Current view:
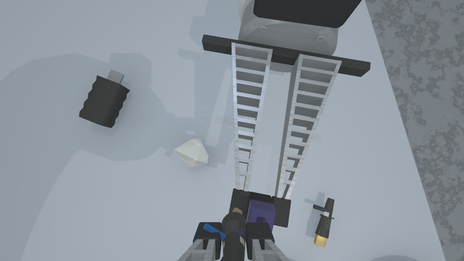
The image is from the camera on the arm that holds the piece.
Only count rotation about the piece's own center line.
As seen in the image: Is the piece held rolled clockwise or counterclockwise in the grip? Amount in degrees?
Clockwise, 31 degrees
